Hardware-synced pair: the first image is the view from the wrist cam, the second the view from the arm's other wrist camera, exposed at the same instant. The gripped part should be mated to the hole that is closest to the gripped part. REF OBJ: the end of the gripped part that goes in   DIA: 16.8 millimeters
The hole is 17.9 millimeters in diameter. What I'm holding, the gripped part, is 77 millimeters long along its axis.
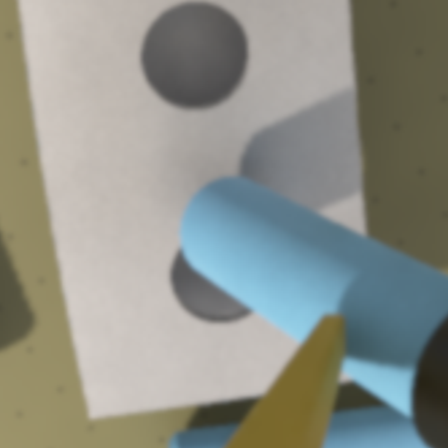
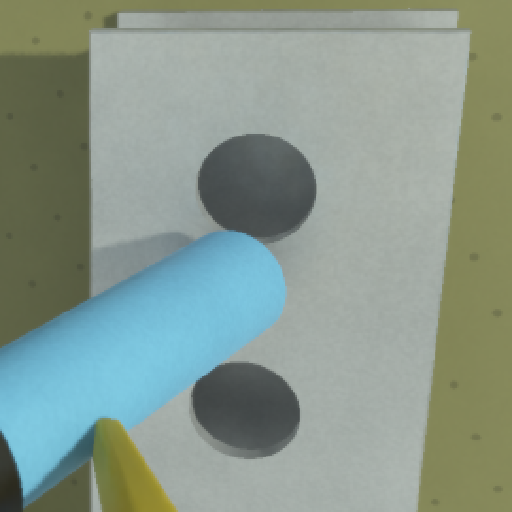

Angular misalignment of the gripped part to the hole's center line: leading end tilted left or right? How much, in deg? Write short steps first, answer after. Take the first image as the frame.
Leading end at (223, 224)
50 mm back along its center line: (399, 327)
If it were straight, that would be at (256, 368)
The difference has a component of 150.7 px right
At about 8.28 px/mm, that's 150.7 / 8.28 = 18.2 mm
Its rear end leans asin(18.2 / 50) = 21° that way, so its leading end points left
So: left, 21 degrees
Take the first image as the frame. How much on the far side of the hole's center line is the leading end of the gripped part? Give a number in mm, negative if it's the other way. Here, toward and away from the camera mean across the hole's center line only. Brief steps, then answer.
The first image: leading end at (223, 224), hole at (221, 276)
The second image: leading end at (238, 279), hole at (254, 189)
Let g be the gap along the axis, d the offset away from the first image's camera, and s the offset to the right in the first image
s ≈ 2.0 mm
In the first image it looks -8.0 mm out along the axis: 0.39 g + 0.92 d - 0.01 s = -8.0
In the second image it looks 13.7 mm out along the axis: 0.28 g - 0.91 d + 0.3 s = 13.7
Solving: g = 7.8 mm, d = -12.0 mm
So: -12.0
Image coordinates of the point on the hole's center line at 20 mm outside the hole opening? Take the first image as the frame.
(231, 325)
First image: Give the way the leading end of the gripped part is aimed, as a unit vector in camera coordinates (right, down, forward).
[-0.60, -0.20, 0.78]
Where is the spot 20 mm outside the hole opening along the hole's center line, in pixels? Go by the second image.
(241, 229)
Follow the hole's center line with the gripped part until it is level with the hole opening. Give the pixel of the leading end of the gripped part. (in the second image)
(243, 262)
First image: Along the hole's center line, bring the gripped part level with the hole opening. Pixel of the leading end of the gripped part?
(219, 208)
